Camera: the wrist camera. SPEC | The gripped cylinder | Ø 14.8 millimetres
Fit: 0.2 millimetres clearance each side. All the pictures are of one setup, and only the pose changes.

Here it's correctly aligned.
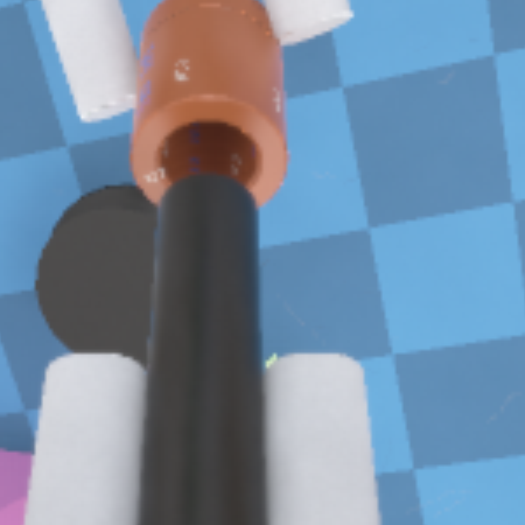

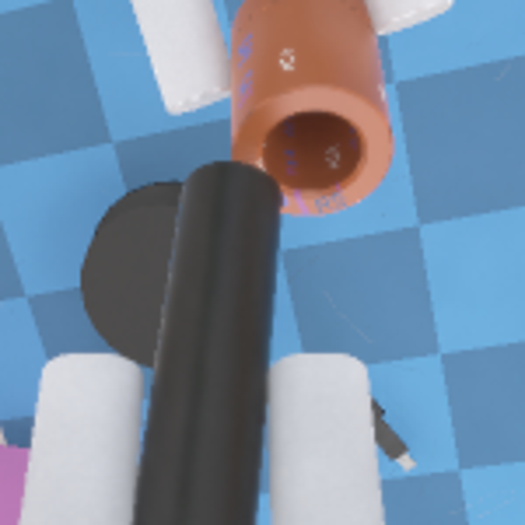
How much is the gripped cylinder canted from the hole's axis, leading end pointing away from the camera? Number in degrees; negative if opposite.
-6

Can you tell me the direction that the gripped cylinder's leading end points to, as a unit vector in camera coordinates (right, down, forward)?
[0.08, -0.83, 0.55]
